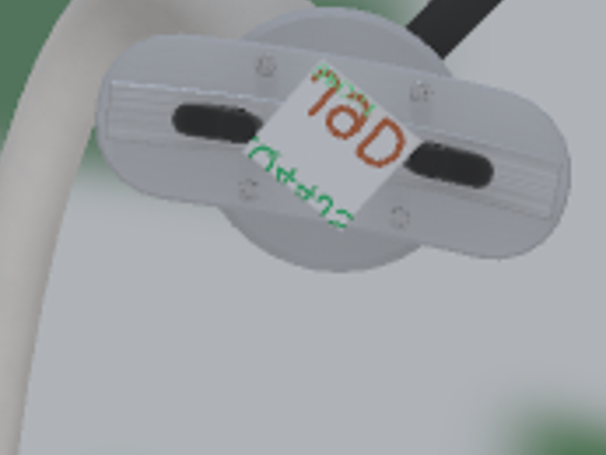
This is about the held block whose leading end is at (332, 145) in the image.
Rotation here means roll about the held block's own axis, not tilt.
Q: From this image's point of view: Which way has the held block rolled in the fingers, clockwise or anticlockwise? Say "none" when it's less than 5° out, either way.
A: Clockwise

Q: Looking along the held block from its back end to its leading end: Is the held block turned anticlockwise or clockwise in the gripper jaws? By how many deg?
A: 31° anticlockwise

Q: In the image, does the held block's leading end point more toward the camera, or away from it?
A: Toward

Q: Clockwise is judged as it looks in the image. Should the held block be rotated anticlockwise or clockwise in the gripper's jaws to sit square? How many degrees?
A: 31° anticlockwise

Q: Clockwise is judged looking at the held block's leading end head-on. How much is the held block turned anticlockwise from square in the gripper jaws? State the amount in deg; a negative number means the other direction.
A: -31
